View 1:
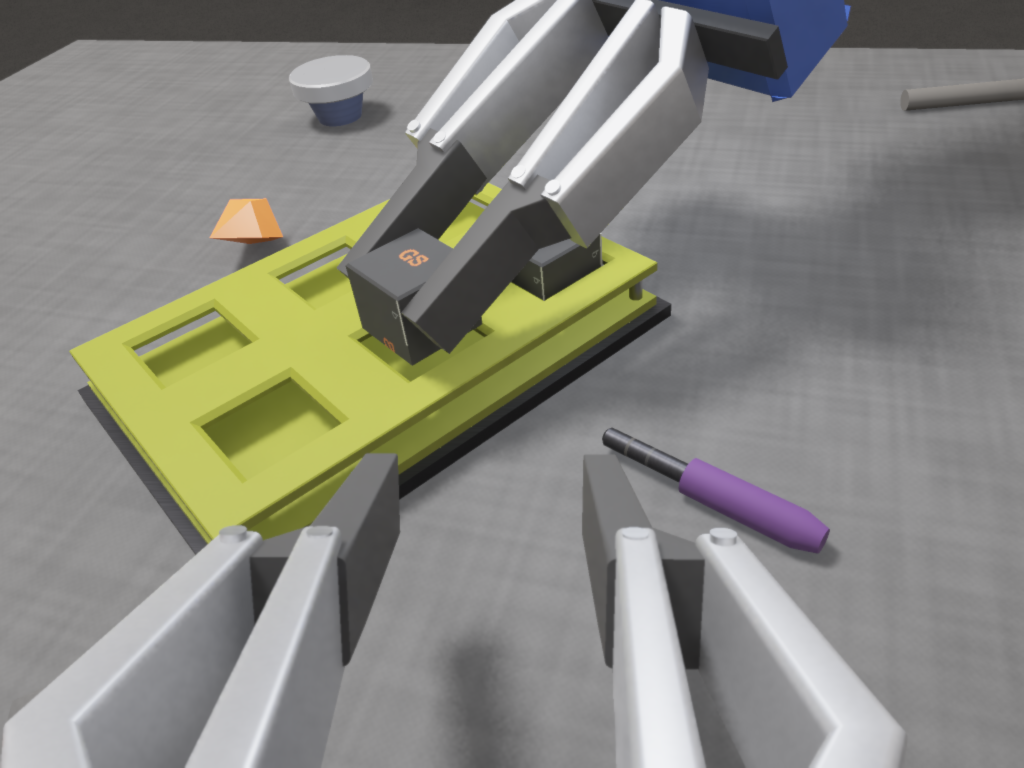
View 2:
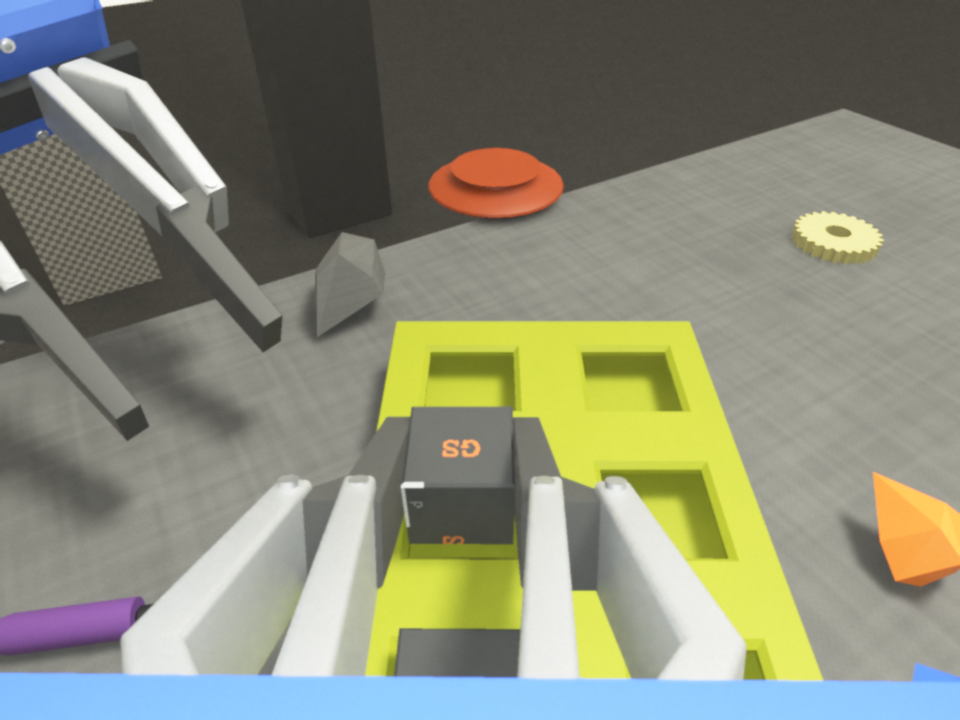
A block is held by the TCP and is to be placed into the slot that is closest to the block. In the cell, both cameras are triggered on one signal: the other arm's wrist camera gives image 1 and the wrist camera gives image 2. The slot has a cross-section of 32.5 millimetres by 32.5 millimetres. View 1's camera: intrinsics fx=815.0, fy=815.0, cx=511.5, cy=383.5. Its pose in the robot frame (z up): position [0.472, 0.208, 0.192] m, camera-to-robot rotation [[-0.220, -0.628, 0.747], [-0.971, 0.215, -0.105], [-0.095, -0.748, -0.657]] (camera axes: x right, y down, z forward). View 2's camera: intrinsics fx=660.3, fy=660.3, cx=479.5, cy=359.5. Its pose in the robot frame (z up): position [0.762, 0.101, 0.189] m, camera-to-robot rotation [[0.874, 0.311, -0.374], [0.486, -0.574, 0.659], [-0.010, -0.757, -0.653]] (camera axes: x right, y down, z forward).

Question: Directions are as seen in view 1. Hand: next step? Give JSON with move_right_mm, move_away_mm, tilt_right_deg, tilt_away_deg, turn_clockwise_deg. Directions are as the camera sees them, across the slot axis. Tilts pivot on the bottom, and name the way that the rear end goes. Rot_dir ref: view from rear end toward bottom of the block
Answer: {"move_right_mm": -1.0, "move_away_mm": 0.5, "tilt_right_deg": 0, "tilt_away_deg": 0, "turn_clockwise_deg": 0}

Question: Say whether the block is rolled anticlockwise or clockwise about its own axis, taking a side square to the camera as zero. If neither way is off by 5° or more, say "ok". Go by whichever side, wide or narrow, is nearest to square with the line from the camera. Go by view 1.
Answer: Anticlockwise
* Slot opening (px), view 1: (420, 333)
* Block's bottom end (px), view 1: (422, 327)
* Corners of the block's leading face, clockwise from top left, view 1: (365, 329), (430, 294), (479, 326), (413, 365)
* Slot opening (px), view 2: (466, 506)
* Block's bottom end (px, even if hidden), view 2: (462, 503)
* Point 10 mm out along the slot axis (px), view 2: (465, 485)
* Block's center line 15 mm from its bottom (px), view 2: (461, 470)
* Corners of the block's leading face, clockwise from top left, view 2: (420, 467), (508, 467), (510, 543), (412, 543)
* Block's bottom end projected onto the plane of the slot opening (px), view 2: (463, 508)
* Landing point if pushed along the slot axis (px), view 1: (423, 333)
